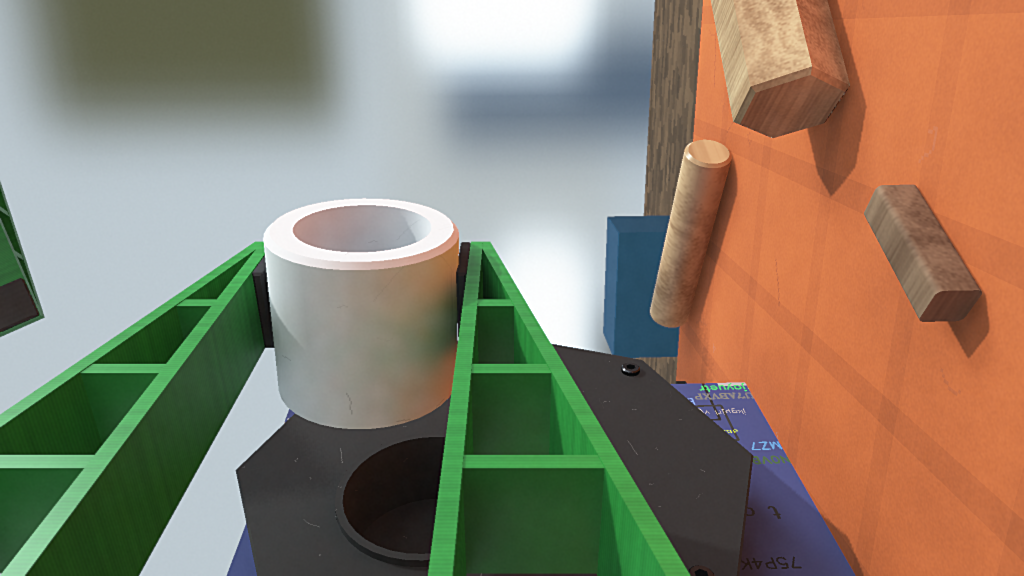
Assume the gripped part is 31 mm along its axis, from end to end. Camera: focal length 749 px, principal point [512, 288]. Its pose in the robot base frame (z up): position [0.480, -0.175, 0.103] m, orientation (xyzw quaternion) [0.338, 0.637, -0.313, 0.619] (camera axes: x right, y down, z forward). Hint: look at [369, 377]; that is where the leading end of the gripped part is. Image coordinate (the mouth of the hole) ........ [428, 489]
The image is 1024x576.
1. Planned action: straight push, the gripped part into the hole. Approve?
No. Swing the gripped part's rear end 3° left, pivoting on its leading end. Shift the gripped part 10.0 mm right and 1.1 mm farther from the camera. Then push it straight in.
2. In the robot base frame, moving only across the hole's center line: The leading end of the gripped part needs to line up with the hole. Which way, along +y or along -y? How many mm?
-y, 2.4 mm
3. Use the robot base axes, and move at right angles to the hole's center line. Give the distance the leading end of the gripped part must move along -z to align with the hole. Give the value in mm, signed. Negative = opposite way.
9.8
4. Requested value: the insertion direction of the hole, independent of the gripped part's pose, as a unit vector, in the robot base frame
[0.99, 0.15, 0.00]
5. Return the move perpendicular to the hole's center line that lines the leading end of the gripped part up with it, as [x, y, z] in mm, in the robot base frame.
[0.4, -2.4, -9.8]
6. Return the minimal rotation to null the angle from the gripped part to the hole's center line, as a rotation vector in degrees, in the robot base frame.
[0, 3, -2]
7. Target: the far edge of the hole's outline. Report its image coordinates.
[422, 437]
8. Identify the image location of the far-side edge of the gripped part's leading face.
[368, 336]
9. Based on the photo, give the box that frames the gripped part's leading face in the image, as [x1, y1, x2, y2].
[279, 336, 456, 429]
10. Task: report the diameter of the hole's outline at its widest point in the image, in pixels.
170 px
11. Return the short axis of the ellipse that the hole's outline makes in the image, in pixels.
115 px
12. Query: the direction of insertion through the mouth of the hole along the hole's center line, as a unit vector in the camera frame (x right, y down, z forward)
[0.00, 0.89, 0.45]
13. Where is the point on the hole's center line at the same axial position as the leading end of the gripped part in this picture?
[420, 369]
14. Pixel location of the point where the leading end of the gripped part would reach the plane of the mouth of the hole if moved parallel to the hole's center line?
[381, 498]
